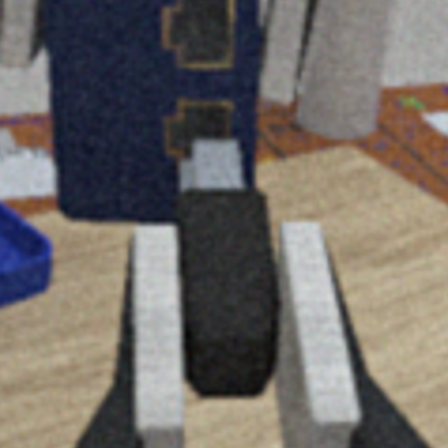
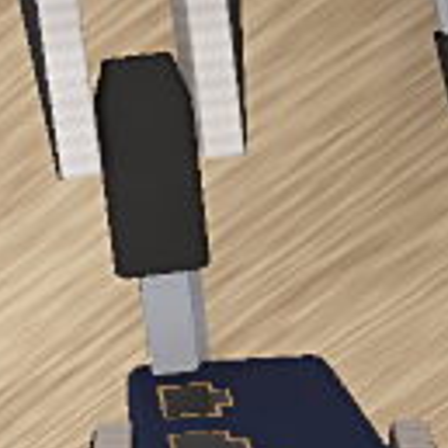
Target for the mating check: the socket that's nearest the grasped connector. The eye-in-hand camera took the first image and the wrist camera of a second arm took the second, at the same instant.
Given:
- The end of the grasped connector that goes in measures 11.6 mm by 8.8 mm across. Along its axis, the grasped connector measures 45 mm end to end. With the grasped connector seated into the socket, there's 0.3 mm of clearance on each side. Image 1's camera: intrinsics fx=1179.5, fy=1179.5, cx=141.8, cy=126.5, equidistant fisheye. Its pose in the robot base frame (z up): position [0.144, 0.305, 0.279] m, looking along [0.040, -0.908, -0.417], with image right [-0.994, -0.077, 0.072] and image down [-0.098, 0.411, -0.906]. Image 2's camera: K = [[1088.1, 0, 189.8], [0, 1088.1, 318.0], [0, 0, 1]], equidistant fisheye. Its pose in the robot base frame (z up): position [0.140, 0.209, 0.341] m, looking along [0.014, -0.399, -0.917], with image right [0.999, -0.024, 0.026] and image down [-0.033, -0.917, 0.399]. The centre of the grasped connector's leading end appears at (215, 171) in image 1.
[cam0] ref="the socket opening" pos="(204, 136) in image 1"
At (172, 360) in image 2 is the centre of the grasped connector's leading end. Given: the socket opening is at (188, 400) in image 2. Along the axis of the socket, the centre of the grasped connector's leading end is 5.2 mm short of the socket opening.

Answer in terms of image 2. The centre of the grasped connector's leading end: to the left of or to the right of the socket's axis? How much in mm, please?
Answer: left, 2.2 mm
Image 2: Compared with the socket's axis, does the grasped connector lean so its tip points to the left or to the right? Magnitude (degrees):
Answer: right, 5°
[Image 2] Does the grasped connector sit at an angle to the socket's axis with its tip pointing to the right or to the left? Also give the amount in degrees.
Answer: right, 5°
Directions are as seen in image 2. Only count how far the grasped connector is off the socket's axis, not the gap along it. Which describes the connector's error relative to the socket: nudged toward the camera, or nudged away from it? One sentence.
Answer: It's nudged away from the camera.
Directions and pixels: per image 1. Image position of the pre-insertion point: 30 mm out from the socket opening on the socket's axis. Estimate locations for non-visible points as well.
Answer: (195, 251)
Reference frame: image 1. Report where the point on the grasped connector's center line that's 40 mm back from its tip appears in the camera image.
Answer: (229, 344)
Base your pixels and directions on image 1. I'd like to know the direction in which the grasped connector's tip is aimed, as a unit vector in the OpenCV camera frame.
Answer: [0.00, -0.53, 0.85]
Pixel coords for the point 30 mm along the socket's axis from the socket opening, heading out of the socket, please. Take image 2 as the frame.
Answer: (182, 198)
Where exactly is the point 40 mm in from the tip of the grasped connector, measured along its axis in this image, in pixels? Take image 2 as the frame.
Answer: (139, 90)
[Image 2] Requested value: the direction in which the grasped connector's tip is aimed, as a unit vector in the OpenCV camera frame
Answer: [0.11, 0.95, 0.28]
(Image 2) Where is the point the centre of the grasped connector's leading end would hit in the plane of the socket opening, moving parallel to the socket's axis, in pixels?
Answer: (173, 393)
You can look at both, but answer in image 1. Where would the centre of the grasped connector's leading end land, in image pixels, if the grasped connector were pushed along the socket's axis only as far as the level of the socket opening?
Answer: (216, 154)
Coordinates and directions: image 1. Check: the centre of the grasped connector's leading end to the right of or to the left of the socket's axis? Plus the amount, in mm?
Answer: right, 2.1 mm
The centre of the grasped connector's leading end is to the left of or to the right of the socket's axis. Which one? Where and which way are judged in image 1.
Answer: right
